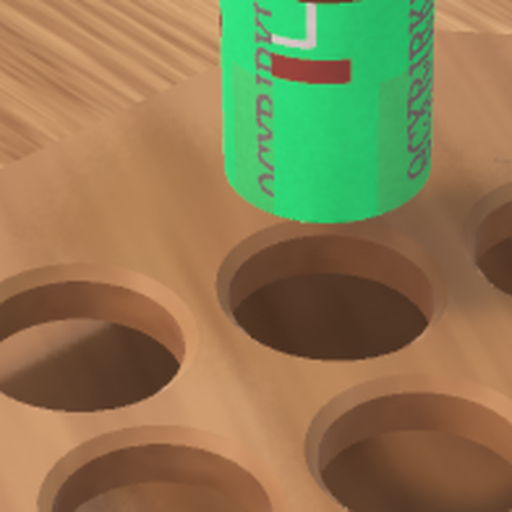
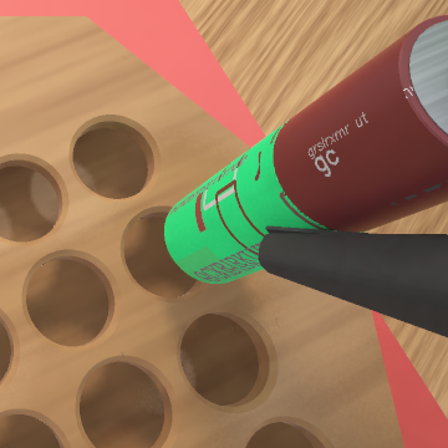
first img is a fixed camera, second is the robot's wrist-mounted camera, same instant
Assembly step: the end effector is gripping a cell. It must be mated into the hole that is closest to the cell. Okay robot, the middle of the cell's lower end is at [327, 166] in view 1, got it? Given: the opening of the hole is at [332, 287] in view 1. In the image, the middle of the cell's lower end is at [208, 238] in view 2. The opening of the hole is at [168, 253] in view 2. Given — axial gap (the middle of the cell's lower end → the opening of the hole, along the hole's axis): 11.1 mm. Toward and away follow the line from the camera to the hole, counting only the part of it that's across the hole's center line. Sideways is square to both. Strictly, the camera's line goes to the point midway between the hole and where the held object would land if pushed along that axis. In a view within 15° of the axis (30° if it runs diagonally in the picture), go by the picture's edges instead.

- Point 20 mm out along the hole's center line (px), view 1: [340, 121]
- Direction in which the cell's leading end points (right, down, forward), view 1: [0.01, 0.69, 0.72]
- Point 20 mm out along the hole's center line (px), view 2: [204, 235]
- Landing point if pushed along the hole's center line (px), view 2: [188, 247]
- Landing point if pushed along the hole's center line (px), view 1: [323, 257]
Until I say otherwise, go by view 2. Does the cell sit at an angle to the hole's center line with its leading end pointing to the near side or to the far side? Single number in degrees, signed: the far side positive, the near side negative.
-3
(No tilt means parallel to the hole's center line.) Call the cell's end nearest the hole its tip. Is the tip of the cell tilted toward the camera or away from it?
toward
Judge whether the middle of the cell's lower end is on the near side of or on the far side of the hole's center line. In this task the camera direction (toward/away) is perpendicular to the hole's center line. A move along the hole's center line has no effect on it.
Far side
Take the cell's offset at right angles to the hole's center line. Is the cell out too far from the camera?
Yes
